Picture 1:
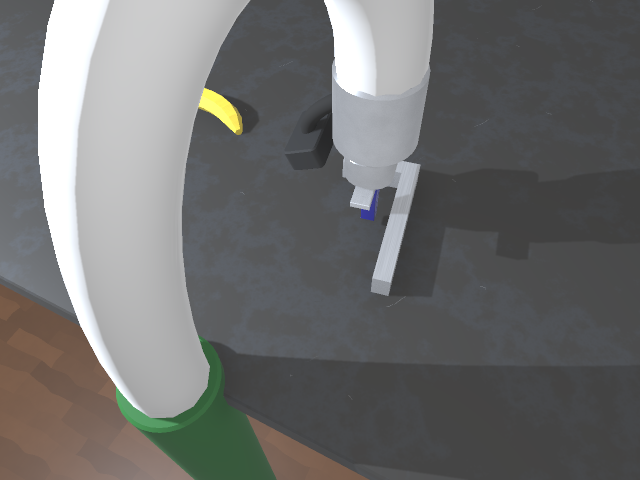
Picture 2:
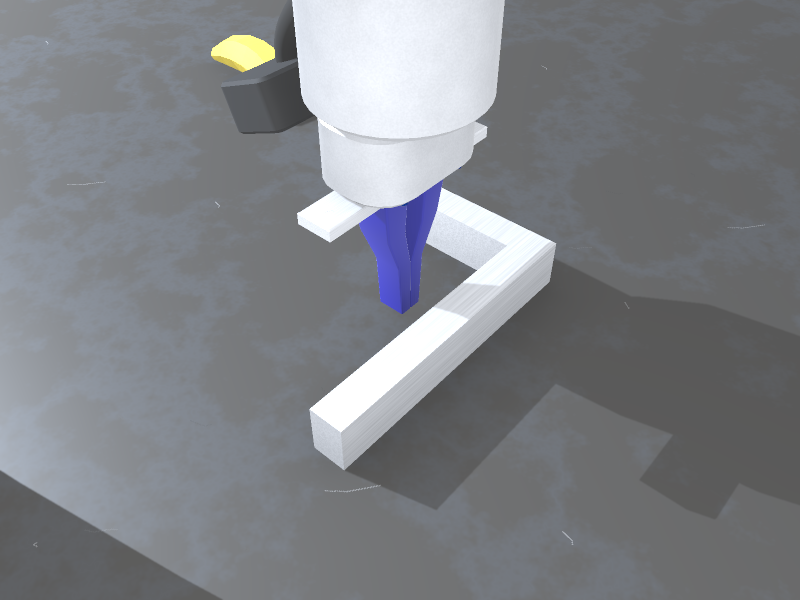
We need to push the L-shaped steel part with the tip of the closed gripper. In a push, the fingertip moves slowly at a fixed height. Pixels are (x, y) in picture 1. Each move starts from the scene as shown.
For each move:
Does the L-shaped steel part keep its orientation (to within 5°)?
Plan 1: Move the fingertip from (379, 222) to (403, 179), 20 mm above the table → Yes.
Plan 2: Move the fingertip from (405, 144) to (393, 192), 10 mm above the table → Yes.
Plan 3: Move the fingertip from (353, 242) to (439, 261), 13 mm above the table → No.
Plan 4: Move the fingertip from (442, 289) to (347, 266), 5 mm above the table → No.
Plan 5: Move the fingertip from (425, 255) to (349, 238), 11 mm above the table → No.
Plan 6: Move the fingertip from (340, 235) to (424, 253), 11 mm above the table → No.
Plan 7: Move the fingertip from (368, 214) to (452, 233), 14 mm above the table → No.
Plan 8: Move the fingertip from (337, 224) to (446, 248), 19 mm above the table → No.
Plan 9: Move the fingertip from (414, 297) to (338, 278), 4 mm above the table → No.
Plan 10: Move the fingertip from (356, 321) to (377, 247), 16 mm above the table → Yes.
